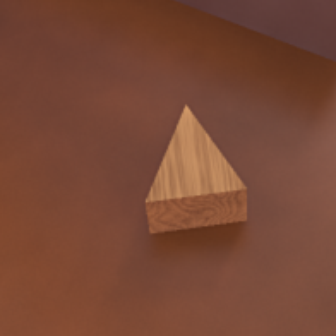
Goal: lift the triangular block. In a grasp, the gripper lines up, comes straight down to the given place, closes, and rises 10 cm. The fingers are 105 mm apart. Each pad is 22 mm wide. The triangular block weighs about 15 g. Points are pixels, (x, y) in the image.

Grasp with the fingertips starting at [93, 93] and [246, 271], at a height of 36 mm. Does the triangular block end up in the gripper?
No
